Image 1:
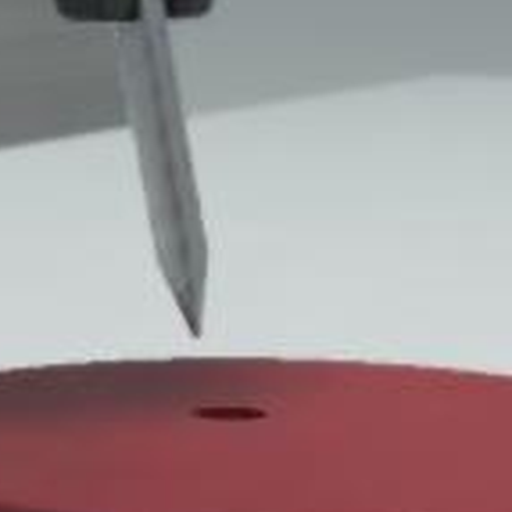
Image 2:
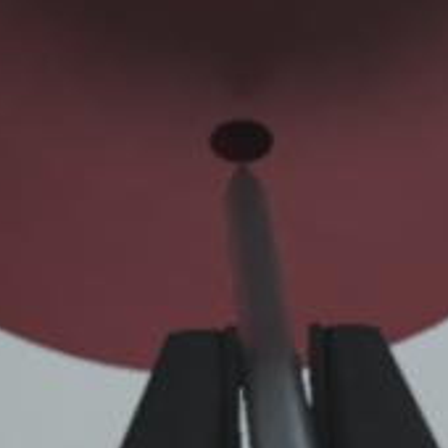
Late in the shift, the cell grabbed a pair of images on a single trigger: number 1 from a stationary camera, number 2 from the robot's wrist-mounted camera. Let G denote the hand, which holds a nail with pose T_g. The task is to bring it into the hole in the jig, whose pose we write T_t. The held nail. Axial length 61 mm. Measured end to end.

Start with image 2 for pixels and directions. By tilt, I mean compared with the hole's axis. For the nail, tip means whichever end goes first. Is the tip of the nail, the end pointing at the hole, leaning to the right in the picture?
No
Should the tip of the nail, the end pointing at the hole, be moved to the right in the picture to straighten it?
Yes
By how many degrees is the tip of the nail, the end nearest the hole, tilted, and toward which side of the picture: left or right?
4° to the left
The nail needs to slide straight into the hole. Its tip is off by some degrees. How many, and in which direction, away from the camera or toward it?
18 degrees, away from the camera.
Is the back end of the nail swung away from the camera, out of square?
No
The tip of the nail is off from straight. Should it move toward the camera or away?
toward
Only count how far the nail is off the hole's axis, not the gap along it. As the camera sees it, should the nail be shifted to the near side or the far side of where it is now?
the far side
